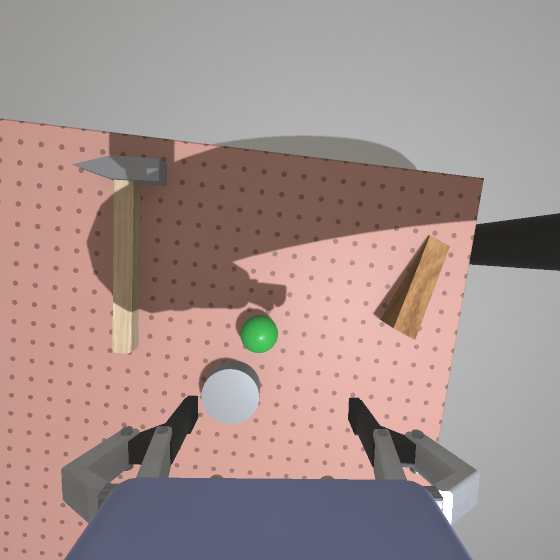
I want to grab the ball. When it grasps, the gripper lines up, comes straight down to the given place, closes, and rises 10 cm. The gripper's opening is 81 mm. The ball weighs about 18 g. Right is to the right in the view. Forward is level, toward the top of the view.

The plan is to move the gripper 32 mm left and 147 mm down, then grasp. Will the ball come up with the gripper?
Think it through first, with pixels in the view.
Open fingertips: (203, 334) and (283, 335)
Their height above the table: 18 mm
Way in: clear.
The fingers overlap it by 20 mm from their tips.
Width at the pads: 37 mm
Once gripped, the pads press on it head-on.
Weight: about 18 g
Center of mass: (259, 333), 1 mm horizontally from the middle of where it's gripped
The pads can hold that.
Answer: Yes
